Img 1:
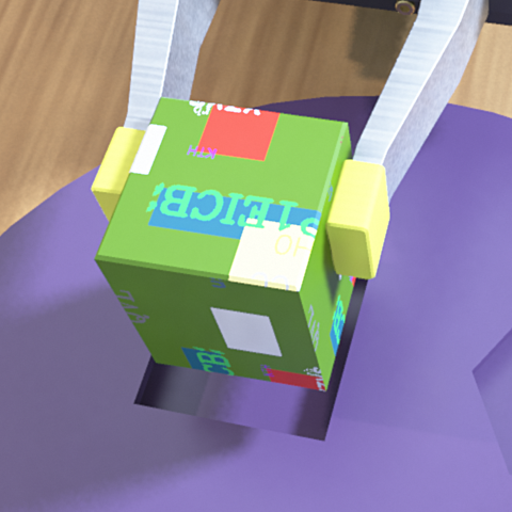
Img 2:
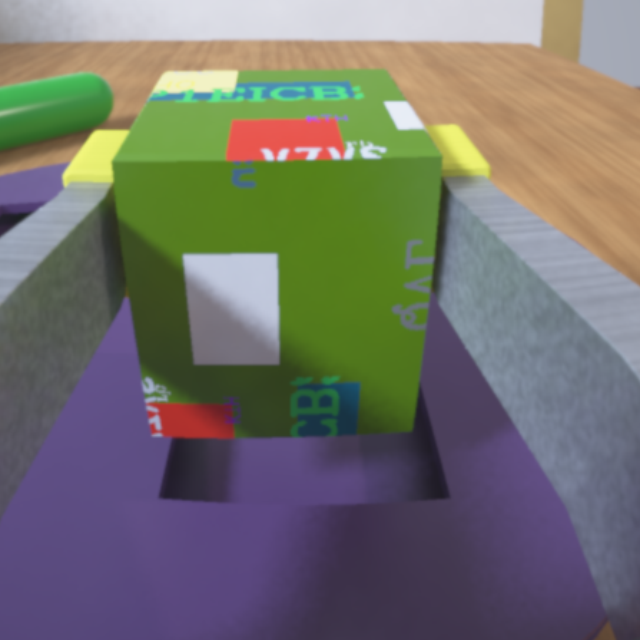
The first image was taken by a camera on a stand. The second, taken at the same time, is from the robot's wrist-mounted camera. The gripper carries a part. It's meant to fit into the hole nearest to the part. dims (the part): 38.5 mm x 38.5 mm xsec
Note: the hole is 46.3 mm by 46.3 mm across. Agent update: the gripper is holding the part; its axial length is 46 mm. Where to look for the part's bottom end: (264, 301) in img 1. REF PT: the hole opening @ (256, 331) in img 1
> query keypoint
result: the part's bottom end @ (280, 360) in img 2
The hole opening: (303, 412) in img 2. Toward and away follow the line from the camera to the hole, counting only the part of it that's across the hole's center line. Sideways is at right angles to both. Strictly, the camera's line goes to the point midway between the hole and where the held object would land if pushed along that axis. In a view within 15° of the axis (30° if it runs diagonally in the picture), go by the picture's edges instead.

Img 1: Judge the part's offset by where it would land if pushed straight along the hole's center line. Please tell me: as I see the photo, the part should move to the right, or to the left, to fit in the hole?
To the left
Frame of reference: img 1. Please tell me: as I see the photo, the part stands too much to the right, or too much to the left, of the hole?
Too much to the right
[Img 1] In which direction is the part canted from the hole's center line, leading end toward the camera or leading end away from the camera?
Toward
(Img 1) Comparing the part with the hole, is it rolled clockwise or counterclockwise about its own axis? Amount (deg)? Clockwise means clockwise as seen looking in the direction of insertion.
Counterclockwise, 2°
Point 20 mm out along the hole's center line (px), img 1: (238, 295)
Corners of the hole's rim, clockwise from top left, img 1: (194, 232), (372, 263), (324, 441), (133, 403)
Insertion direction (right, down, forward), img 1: [0.04, 0.44, 0.90]
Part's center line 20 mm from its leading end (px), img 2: (278, 262)
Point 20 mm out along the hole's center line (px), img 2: (305, 324)
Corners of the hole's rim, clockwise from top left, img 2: (194, 340), (409, 341), (451, 498), (157, 498)
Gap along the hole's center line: 13.9 mm
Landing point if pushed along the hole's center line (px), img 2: (280, 420)
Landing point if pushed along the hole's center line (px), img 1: (275, 326)
